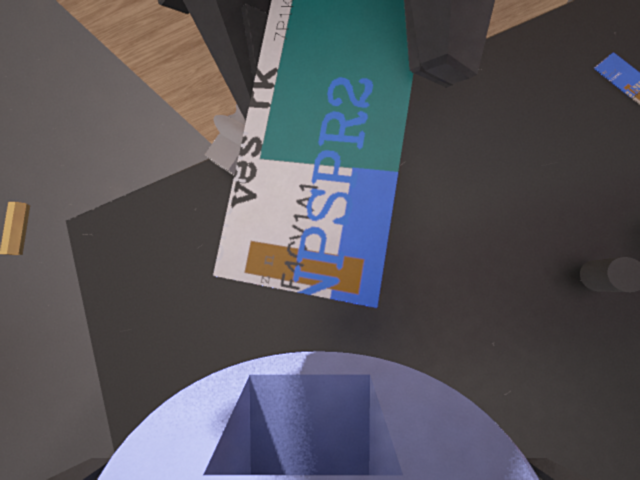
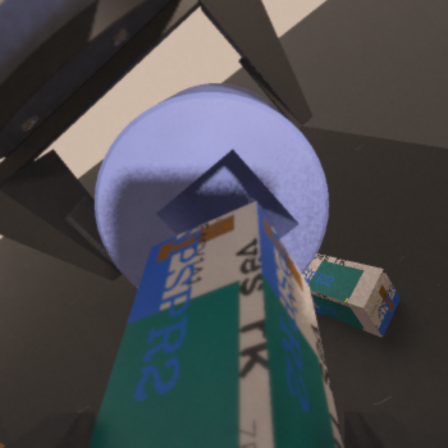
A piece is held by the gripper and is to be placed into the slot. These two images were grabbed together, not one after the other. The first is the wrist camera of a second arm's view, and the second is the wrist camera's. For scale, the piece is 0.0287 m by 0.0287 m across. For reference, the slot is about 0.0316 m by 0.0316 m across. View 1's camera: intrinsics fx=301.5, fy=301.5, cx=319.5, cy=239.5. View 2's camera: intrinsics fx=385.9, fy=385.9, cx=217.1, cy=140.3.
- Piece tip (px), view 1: [309, 288]
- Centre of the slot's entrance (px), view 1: [307, 412]
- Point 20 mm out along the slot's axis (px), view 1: [307, 318]
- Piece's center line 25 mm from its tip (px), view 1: [329, 176]
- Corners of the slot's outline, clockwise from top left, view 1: [249, 374], [370, 374], [403, 475], [202, 475]
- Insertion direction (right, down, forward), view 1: [0.00, 1.00, 0.06]
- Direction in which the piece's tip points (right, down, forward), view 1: [-0.17, 0.98, -0.10]
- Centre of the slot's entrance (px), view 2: [227, 218]
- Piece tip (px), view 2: [231, 267]
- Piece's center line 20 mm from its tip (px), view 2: [229, 338]
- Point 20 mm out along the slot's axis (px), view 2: [227, 248]
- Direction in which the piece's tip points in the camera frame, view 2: [0.05, -0.42, 0.91]
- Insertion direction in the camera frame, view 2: [0.03, -0.19, 0.98]
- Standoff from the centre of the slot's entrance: 26 mm
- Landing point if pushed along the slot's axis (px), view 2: [230, 224]
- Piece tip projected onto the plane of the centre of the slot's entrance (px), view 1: [309, 406]

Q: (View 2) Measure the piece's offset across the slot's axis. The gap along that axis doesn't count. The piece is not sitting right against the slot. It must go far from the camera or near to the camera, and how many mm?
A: Near to the camera, by 2 mm.

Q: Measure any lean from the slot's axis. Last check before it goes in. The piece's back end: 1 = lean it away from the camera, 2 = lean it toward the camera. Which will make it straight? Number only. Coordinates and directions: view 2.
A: 2

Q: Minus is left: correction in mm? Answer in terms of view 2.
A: -1 mm

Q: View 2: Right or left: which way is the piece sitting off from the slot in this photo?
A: right

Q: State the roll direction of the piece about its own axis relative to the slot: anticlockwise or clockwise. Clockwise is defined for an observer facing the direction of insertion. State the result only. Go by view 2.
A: Clockwise

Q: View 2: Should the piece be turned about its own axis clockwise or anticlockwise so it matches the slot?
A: Anticlockwise

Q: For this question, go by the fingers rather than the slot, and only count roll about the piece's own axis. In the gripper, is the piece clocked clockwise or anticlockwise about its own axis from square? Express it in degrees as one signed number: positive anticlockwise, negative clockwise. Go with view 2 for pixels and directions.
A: 29

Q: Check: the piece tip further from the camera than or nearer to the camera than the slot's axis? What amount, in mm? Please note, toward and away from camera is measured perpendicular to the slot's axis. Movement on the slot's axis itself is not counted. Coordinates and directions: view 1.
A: 2 mm further

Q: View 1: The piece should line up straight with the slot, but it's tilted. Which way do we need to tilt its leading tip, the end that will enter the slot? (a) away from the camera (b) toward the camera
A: a

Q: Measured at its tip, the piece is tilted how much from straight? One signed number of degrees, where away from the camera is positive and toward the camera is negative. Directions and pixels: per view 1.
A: -9°

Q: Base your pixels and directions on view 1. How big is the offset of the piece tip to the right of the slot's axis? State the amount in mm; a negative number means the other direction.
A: 1
